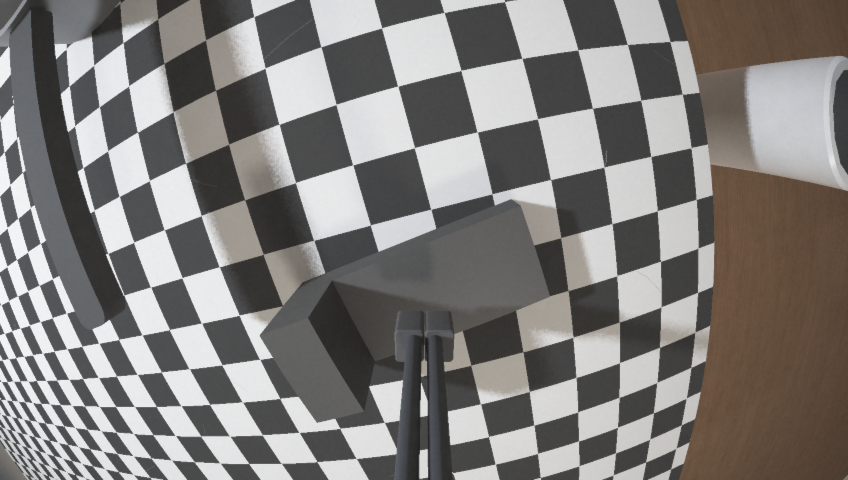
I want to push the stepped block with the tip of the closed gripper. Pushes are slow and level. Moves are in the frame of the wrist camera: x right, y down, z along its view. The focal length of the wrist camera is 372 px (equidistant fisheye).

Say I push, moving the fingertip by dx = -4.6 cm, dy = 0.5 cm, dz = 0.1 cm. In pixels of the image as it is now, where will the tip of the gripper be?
[301, 334]

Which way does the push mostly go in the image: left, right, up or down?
left

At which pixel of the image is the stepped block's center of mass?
[393, 307]

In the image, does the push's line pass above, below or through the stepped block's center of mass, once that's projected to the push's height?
Through it

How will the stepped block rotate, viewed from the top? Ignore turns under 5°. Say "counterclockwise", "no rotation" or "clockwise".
no rotation
